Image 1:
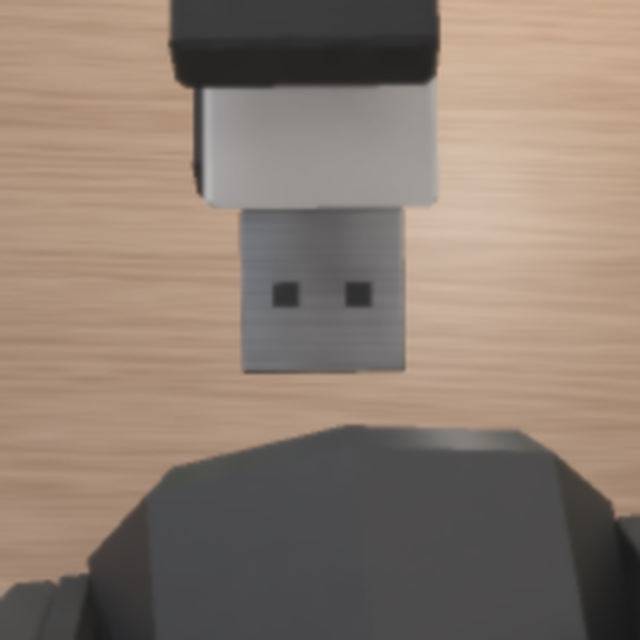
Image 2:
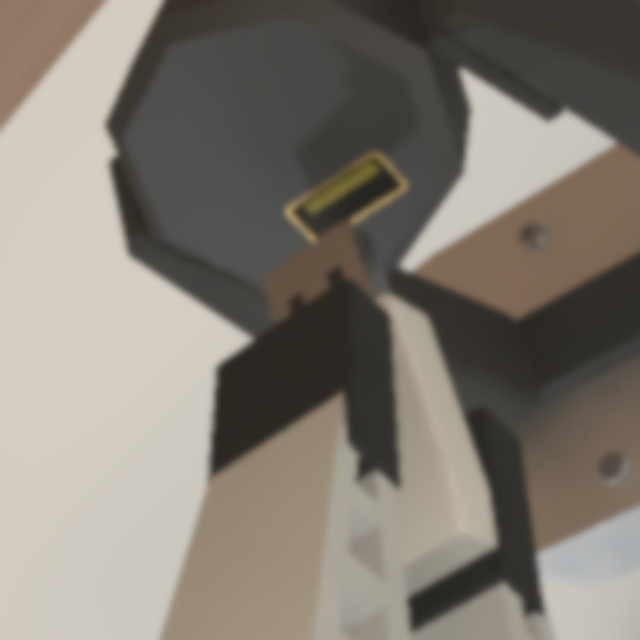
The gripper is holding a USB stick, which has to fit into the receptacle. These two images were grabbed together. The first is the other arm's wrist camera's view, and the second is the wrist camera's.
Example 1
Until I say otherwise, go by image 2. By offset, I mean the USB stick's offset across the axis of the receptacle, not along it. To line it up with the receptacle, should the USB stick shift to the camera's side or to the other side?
the camera's side
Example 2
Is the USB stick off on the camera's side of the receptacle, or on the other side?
the other side
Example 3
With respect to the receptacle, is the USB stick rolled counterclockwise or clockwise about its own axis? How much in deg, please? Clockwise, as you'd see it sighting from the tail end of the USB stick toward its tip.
clockwise, 1 degree
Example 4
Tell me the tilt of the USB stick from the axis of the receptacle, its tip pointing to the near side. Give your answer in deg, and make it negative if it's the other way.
13
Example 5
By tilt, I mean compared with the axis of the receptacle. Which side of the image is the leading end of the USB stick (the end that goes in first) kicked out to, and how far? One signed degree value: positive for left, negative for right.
24°
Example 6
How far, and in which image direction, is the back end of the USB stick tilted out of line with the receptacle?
24° to the right
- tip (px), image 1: (323, 370)
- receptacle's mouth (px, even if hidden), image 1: (383, 463)
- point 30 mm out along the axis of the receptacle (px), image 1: (335, 101)
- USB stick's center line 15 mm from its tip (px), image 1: (321, 166)
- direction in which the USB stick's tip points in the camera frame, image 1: [0.01, 1.00, -0.04]
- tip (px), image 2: (315, 255)
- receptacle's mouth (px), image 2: (345, 198)
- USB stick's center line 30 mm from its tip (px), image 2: (390, 493)
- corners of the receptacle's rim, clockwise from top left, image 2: (288, 210), (375, 153), (404, 185), (317, 241)
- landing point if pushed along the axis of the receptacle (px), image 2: (324, 216)
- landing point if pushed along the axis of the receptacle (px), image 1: (335, 466)
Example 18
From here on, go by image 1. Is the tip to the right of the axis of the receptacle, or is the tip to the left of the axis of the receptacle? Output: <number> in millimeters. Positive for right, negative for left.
-3
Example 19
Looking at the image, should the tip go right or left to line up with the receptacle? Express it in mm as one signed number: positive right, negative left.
3
